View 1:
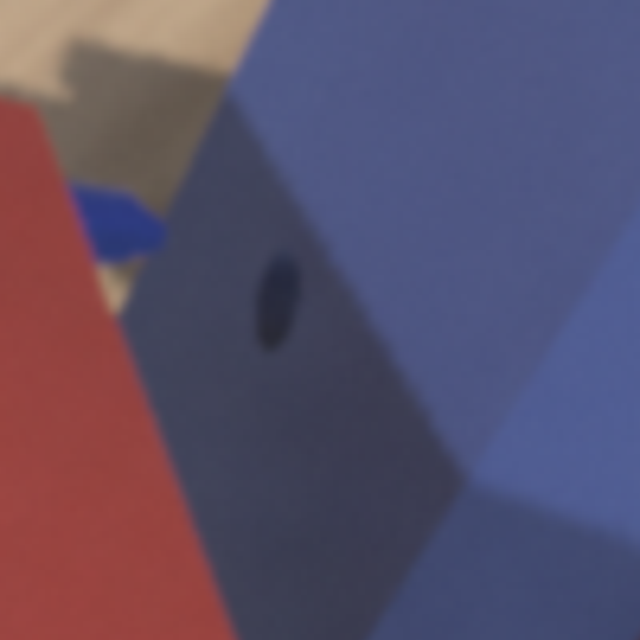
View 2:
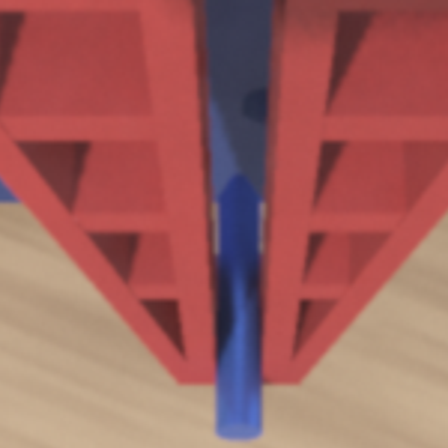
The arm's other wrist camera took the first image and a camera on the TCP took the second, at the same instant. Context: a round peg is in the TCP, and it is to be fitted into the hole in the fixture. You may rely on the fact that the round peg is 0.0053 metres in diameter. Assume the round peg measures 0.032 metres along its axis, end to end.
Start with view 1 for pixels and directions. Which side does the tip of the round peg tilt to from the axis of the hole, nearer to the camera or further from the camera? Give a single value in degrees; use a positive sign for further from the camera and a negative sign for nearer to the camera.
0
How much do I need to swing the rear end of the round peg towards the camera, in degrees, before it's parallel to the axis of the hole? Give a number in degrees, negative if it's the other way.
0
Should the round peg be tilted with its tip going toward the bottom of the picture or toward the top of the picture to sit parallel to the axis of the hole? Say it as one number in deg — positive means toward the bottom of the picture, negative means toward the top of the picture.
0
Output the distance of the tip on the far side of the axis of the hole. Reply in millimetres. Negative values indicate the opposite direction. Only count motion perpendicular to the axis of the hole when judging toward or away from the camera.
-2
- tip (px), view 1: (160, 236)
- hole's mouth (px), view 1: (277, 300)
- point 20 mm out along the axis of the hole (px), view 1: (5, 249)
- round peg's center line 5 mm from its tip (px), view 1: (91, 223)
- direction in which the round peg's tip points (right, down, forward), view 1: [0.96, 0.18, 0.22]
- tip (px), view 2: (238, 178)
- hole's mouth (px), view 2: (269, 106)
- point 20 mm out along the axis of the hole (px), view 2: (270, 252)
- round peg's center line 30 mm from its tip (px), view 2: (239, 414)
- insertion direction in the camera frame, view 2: [0.00, -0.95, 0.32]
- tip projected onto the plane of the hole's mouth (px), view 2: (238, 105)
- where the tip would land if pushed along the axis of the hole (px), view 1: (298, 263)
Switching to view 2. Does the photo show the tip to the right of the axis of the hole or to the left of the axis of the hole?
left
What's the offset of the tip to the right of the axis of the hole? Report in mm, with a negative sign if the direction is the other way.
-4
